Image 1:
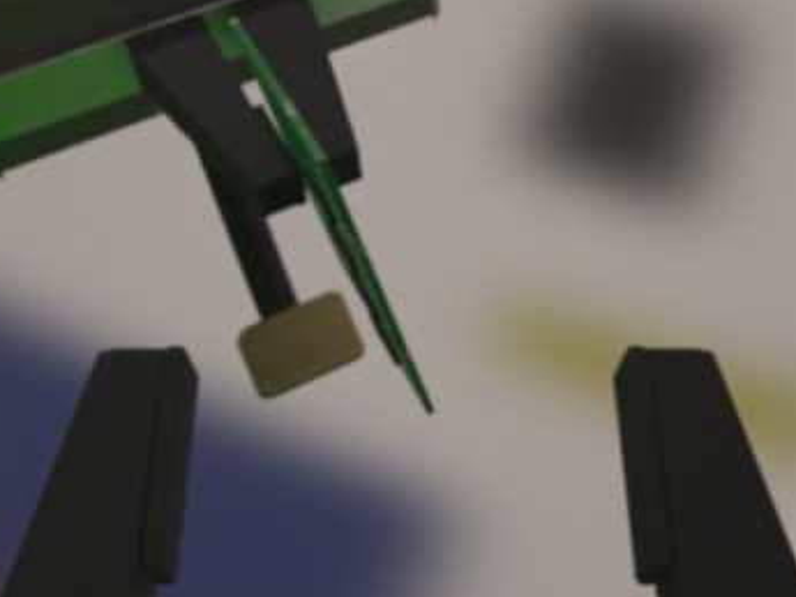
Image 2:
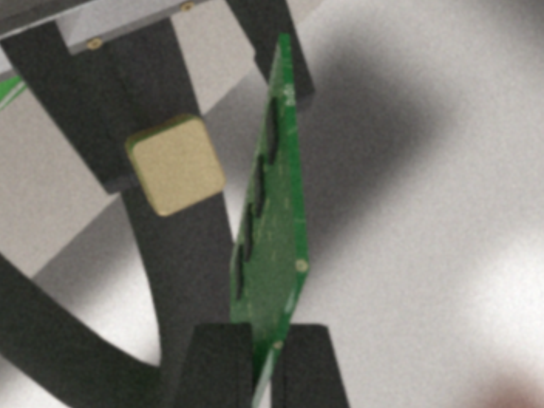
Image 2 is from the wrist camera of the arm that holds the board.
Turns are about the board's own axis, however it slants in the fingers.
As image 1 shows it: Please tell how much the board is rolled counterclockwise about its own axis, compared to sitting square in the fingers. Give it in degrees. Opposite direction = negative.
9
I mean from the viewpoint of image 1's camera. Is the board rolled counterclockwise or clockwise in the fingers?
Counterclockwise
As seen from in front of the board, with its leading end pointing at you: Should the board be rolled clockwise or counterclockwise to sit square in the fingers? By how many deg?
Clockwise, 9°
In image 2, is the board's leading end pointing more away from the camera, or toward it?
Away
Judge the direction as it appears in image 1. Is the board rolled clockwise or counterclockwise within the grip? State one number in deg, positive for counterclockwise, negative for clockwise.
9
